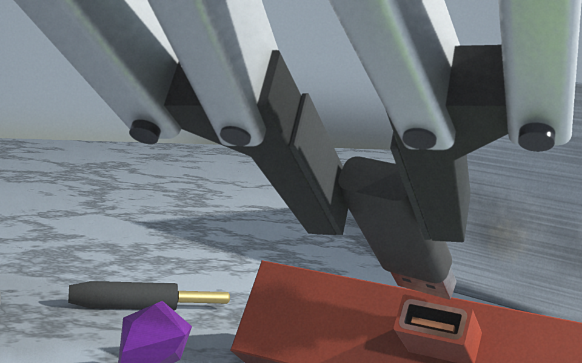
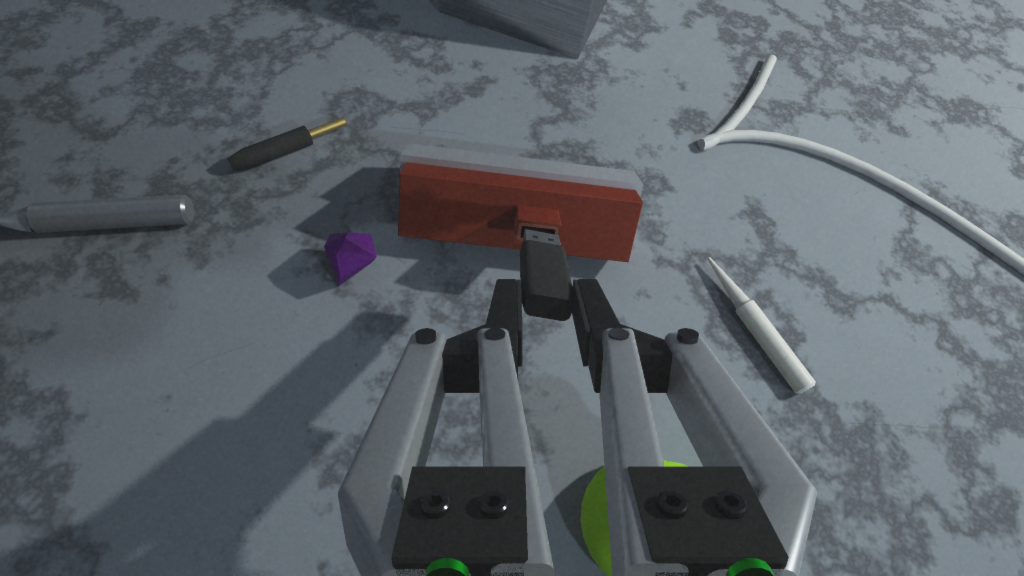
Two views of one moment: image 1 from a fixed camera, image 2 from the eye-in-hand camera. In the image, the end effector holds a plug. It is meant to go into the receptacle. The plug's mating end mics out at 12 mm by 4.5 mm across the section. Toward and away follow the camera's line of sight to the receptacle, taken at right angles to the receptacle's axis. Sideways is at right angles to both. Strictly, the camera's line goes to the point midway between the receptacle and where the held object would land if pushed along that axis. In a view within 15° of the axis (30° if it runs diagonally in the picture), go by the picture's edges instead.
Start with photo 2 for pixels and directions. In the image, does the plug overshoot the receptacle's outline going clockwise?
Yes.
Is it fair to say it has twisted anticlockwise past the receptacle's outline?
No
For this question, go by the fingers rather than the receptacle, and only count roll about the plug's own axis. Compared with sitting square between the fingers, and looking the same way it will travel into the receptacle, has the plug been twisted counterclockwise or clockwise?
clockwise
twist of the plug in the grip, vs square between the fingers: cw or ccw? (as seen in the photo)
cw
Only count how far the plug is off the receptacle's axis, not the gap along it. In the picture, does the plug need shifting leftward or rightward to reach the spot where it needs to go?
It needs shifting leftward.
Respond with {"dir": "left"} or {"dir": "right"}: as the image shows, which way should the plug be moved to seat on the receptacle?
{"dir": "left"}
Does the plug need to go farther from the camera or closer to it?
Farther from the camera, by 3.5 mm.
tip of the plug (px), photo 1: (426, 283)
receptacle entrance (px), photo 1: (432, 318)
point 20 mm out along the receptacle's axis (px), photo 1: (415, 286)
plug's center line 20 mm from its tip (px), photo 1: (408, 245)
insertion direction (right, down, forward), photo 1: [0.31, 0.46, 0.83]
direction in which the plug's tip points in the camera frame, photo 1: [0.31, 0.46, 0.83]
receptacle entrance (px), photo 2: (537, 233)
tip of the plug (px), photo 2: (540, 237)
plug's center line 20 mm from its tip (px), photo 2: (543, 262)
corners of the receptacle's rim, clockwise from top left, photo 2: (521, 225), (555, 229), (553, 241), (520, 237)
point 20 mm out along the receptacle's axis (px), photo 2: (539, 256)
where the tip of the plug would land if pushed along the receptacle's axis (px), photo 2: (539, 224)
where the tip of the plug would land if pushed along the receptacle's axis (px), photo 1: (437, 304)
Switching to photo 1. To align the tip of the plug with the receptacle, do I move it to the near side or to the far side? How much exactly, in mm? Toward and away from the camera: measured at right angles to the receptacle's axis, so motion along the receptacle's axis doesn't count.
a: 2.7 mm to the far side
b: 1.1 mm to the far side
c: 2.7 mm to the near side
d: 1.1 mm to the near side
c
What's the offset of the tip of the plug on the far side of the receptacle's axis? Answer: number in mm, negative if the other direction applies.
2.7
